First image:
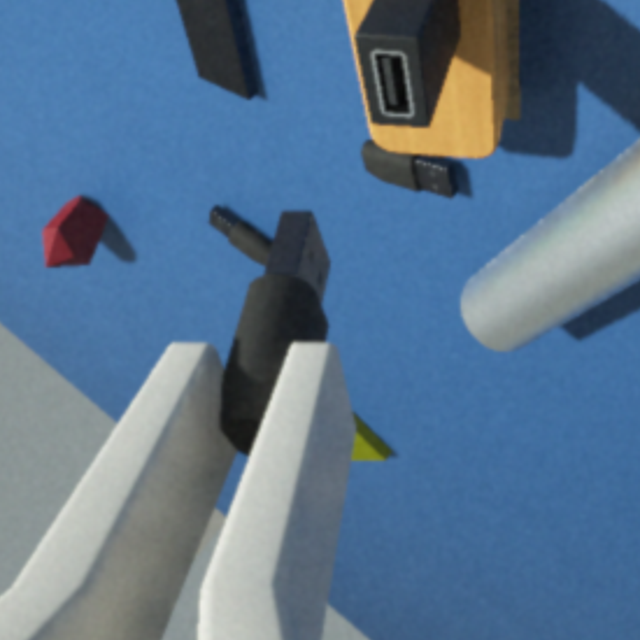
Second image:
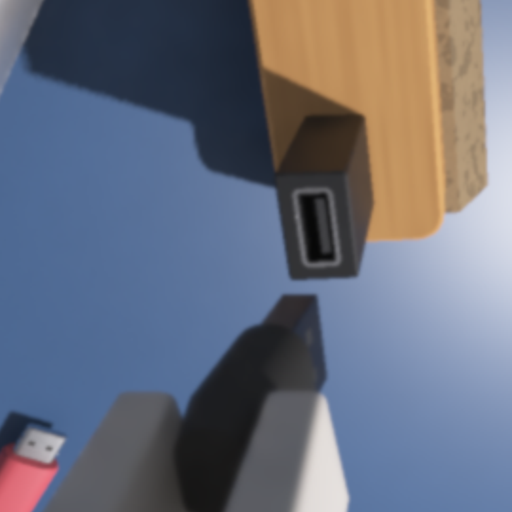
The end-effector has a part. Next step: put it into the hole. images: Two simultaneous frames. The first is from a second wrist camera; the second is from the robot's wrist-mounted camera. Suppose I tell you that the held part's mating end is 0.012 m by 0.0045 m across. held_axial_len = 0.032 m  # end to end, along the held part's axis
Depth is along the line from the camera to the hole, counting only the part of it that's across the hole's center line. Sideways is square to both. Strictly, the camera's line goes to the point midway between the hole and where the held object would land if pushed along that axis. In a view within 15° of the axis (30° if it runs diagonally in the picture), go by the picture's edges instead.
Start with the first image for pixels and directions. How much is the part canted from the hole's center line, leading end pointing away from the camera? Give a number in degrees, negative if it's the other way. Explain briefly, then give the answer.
If it were straight, the part would be seen about 51° from end-on
It's seen about 52° from end-on
Its tail end leans 52 - 51 = 1° away from the camera, so its leading end points towards the camera
So: -1
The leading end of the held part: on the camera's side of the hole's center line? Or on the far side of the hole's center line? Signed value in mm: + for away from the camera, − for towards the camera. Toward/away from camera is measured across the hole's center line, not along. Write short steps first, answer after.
The first image: leading end at (307, 237), hole at (393, 84)
The second image: leading end at (305, 336), hole at (317, 228)
Let g be the gap along the axis, d the offset away from the first image's camera, and s the offset to the right in the first image
s ≈ -2.8 mm
In the first image it looks 25.3 mm out along the axis: 0.61 g + 0.79 d + 0.01 s = 25.3
In the second image it looks 13.5 mm out along the axis: 0.41 g - 0.91 d - 0.06 s = 13.5
Solving: g = 38.2 mm, d = 2.6 mm
So: +2.6
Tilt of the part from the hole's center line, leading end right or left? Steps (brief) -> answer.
Leading end at (307, 237)
30 mm back along its center line: (261, 426)
If it were straight, that would be at (227, 415)
The difference has a component of 34.8 px right
At about 8.64 px/mm, that's 34.8 / 8.64 = 4.0 mm
Its tail end leans asin(4.0 / 30) = 8° that way, so its leading end points left
So: Left
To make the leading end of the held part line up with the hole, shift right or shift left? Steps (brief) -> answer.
Leading end at (307, 237), hole at (393, 84)
Gap along the axis ≈ 38.1 mm
Pushed straight in, it lands at (374, 88)
Its miss has a component of 16.1 px left
Scale that way ≈ 5.77 px/mm
Offset = 16.1 / 5.77 = 2.8 mm
So: Right
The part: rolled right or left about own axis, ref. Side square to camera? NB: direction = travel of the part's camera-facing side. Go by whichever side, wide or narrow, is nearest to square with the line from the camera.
Left
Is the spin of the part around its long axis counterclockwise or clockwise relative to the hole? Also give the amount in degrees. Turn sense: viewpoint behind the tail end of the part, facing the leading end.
0°
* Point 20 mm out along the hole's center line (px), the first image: (363, 155)
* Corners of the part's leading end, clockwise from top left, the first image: (280, 209), (313, 209), (331, 262), (302, 262)
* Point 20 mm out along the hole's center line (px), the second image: (298, 282)
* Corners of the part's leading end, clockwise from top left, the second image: (281, 293), (318, 293), (328, 378), (293, 378)
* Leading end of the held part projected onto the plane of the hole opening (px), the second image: (339, 221)
